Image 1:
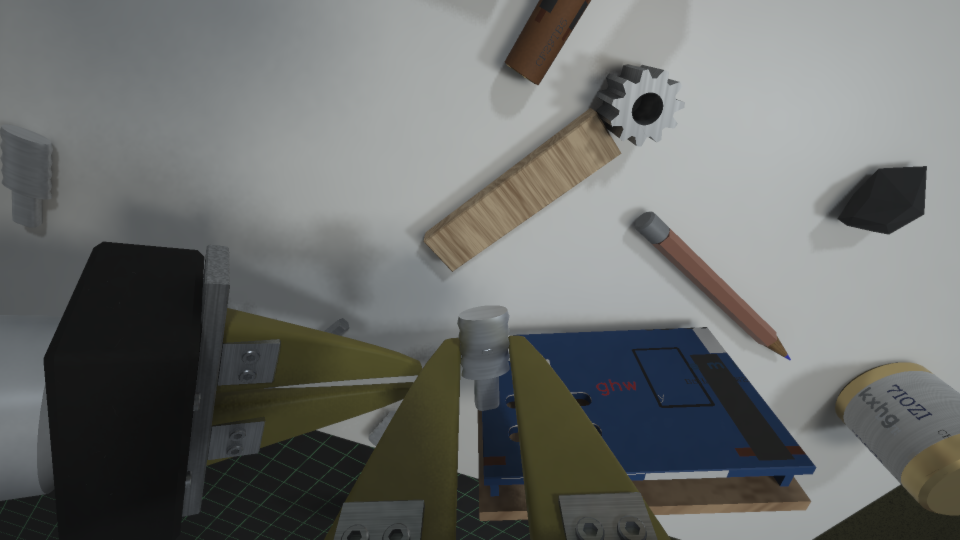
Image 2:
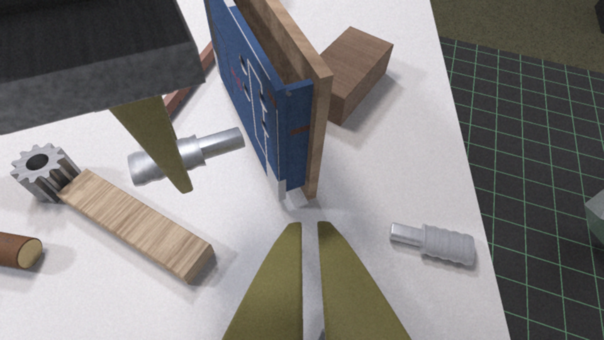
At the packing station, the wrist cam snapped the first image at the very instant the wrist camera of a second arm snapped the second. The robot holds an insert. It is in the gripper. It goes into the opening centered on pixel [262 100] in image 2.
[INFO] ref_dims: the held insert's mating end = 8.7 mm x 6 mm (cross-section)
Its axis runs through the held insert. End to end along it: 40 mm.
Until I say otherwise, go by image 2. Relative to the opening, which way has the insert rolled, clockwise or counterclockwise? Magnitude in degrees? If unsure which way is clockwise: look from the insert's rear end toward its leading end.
Counterclockwise, 11°
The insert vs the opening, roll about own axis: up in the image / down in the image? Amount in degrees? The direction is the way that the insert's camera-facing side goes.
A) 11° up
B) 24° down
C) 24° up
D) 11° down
A
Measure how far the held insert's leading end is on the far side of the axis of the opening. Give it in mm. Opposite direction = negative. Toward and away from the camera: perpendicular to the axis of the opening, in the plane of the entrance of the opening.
-6.5
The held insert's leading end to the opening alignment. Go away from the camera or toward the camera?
Away
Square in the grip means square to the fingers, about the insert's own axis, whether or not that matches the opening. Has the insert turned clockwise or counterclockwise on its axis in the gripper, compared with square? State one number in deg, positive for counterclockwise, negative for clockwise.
11
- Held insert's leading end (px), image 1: (487, 403)
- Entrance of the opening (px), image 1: (522, 433)
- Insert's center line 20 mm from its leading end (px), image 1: (485, 361)
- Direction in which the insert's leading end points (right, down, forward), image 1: [0.05, 0.86, 0.51]
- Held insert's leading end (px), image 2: (241, 136)
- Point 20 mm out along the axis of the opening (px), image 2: (213, 114)
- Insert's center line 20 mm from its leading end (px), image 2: (188, 152)
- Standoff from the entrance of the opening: 13.2 mm
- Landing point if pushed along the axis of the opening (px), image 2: (274, 126)
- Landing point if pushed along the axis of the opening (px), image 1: (488, 428)
